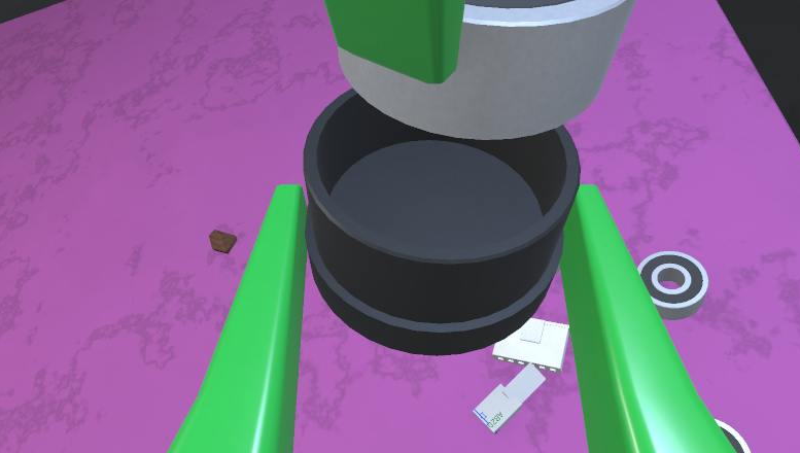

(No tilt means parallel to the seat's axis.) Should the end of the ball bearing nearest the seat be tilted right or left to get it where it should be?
right

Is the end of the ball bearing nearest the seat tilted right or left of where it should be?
left

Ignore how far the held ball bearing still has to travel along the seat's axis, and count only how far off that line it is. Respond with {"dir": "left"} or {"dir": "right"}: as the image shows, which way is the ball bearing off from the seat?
{"dir": "right"}

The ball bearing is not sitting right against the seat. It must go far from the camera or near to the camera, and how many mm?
Near to the camera, by 6.5 mm.
